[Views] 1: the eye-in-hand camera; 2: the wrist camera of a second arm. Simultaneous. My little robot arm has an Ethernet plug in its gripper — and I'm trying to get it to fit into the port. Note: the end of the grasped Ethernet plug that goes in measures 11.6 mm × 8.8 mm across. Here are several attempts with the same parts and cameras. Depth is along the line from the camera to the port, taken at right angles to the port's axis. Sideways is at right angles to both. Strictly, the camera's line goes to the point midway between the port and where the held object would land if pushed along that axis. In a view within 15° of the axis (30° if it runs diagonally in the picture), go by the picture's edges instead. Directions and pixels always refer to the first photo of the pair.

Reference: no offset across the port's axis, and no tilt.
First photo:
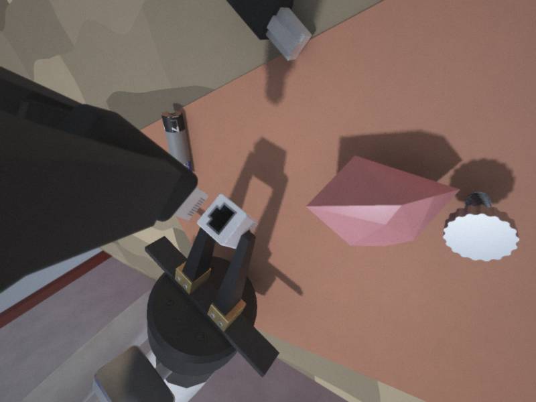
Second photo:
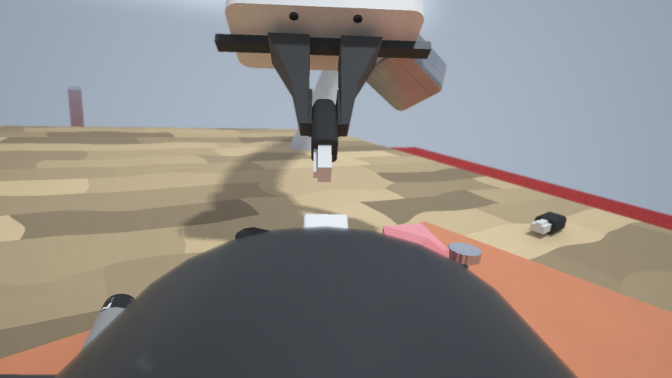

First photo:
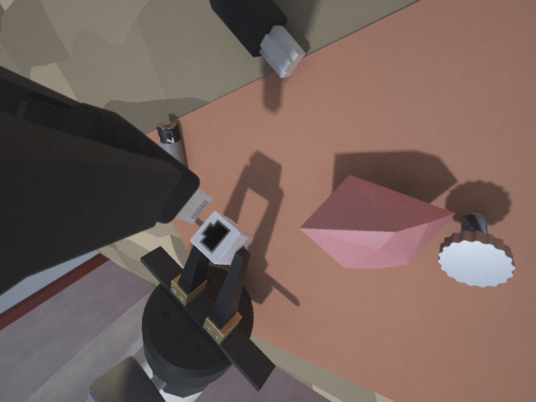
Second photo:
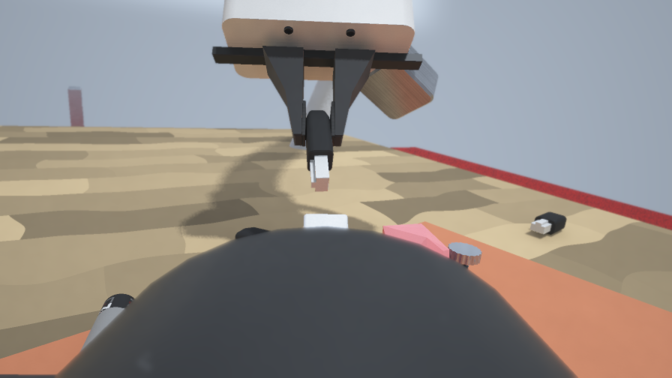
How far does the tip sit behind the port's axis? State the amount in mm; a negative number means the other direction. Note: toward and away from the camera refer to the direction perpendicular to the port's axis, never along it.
-1
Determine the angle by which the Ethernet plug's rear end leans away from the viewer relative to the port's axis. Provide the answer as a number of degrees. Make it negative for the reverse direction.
3
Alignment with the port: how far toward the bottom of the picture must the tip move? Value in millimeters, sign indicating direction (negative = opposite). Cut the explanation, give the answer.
8
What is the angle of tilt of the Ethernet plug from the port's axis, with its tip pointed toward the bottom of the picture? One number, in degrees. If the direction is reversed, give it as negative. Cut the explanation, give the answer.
1
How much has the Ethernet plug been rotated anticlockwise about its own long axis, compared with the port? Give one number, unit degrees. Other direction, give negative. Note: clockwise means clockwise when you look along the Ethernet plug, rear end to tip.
1
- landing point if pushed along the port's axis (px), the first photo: x=224, y=221

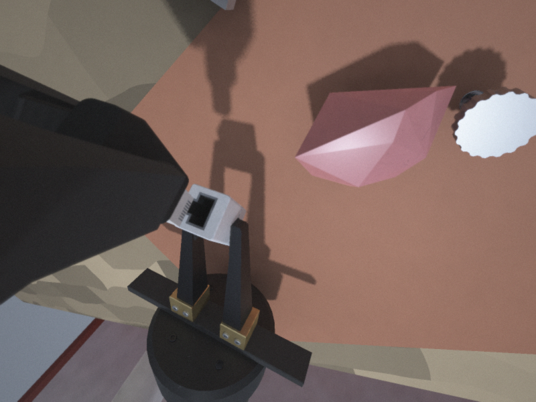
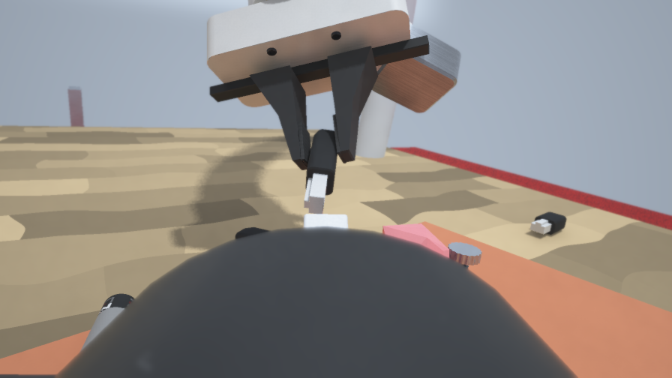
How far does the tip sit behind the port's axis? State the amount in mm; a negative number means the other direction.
4
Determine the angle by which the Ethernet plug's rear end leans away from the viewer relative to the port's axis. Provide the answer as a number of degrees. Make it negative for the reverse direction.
-6
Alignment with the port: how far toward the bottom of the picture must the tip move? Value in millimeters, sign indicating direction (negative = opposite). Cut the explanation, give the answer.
-3
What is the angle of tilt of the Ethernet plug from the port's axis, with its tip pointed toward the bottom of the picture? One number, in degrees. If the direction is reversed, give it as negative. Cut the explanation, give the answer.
8
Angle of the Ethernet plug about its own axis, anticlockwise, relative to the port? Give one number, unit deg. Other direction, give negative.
2
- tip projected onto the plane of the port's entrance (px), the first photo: x=190, y=214
